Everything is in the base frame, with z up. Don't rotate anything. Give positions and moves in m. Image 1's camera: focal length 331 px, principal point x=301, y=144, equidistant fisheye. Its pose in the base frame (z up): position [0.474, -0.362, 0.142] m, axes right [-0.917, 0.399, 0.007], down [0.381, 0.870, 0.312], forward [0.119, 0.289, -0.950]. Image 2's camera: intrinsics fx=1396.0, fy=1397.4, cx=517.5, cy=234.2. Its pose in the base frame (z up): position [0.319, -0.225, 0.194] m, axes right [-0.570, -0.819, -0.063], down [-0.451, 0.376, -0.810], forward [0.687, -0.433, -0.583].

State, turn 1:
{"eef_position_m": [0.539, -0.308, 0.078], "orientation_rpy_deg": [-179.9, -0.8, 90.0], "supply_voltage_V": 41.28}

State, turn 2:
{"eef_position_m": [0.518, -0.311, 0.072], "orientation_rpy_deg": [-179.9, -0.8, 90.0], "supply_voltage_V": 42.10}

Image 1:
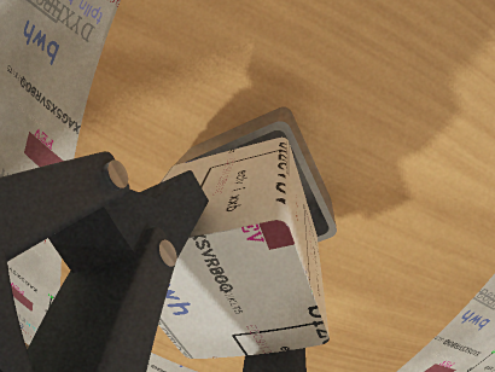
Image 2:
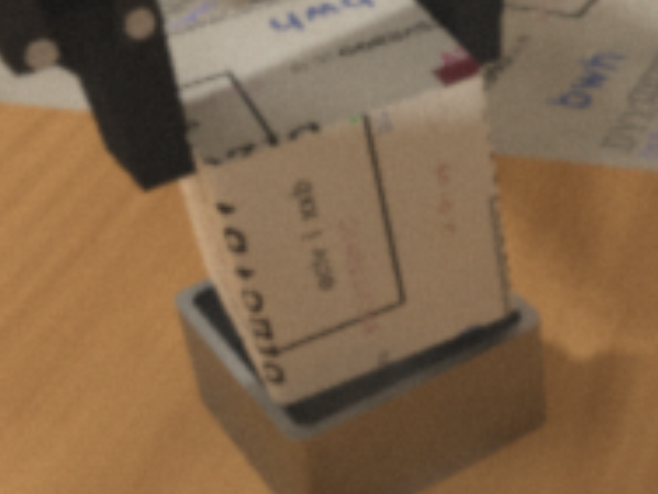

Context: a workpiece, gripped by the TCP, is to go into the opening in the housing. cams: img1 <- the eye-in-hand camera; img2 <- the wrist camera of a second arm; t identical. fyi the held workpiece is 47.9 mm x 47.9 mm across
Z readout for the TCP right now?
0.072 m

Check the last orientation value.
[-179.9, -0.8, 90.0]

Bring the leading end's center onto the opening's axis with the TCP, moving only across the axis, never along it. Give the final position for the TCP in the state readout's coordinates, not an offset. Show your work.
Now at [0.518, -0.311, 0.072]
Move by [-0.002, 0.002, 0.000]
x: 0.518 - 0.002 = 0.516
y: -0.311 + 0.002 = -0.309
z: 0.072 + 0.000 = 0.072
Answer: [0.516, -0.309, 0.072]
